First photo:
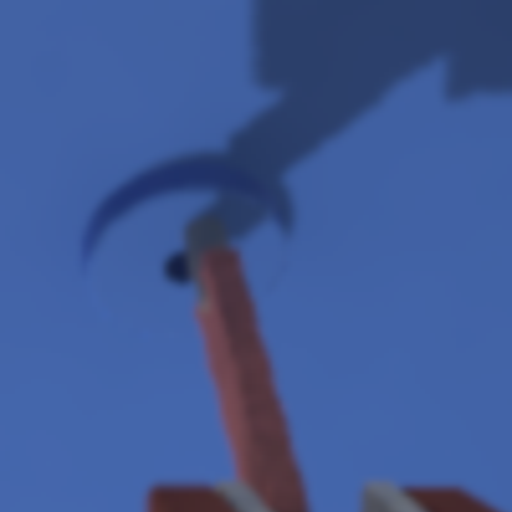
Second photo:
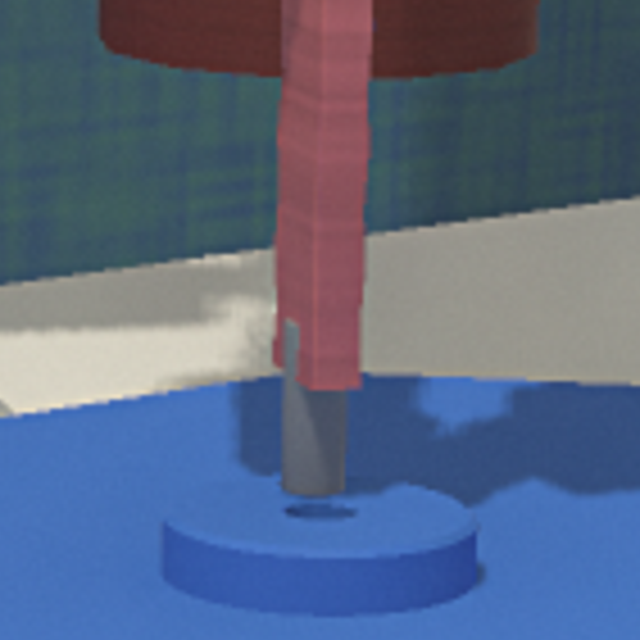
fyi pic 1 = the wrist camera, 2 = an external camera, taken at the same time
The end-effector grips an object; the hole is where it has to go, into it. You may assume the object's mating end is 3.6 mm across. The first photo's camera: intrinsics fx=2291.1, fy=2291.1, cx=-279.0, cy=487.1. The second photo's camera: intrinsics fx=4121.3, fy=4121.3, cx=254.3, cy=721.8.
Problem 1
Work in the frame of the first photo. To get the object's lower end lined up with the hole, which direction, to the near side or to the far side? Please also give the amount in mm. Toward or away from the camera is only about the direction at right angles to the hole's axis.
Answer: 3.7 mm to the far side

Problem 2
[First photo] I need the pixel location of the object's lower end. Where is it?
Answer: (203, 231)

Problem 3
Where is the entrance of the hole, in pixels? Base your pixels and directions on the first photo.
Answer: (187, 267)

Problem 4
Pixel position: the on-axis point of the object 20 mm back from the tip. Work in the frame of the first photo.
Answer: (248, 399)

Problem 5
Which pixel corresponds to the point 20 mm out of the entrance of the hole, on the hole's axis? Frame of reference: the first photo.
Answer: (230, 434)

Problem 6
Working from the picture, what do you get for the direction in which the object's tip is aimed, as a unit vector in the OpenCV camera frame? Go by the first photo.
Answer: [-0.03, -0.73, 0.68]

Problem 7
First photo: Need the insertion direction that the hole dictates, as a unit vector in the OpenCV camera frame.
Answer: [-0.03, -0.73, 0.68]

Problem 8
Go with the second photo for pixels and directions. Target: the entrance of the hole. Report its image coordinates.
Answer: (320, 510)

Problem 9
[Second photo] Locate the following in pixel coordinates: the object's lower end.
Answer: (312, 488)

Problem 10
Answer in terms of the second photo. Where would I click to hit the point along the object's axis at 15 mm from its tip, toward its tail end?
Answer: (320, 219)

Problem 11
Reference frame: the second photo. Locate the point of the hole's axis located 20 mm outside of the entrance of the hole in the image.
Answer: (331, 142)

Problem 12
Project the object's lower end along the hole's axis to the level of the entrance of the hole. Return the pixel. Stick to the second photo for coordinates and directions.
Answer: (312, 491)

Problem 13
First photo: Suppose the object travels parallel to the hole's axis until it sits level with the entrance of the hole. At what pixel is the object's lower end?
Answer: (203, 229)
